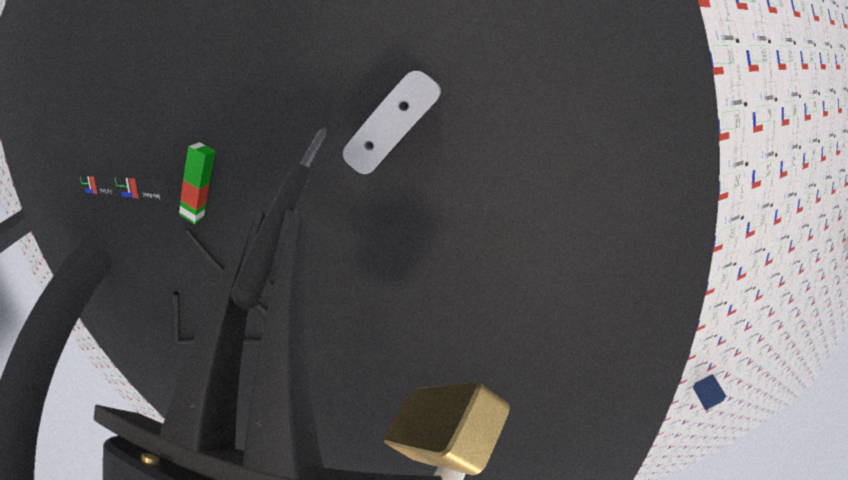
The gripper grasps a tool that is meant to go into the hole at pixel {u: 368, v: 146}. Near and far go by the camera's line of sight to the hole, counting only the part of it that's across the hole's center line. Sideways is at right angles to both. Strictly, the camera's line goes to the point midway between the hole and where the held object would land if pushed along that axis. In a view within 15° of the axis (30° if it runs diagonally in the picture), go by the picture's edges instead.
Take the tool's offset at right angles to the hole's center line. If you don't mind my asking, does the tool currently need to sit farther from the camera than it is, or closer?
closer
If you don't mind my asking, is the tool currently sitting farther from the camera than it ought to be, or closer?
farther
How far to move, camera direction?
14.5 mm toward the camera.
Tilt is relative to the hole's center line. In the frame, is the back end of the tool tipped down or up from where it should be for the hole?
down
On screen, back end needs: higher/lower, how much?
Higher, 18°
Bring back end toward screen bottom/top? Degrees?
Toward screen top, 18°
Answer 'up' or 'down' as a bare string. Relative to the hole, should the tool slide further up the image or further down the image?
down
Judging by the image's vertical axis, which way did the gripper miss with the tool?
Up
